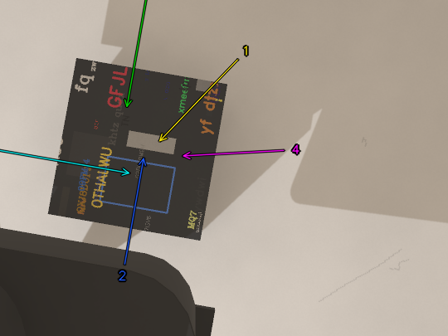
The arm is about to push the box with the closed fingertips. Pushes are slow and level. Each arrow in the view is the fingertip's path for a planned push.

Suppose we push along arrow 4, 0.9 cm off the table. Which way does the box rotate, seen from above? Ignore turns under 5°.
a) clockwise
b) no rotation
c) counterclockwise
b
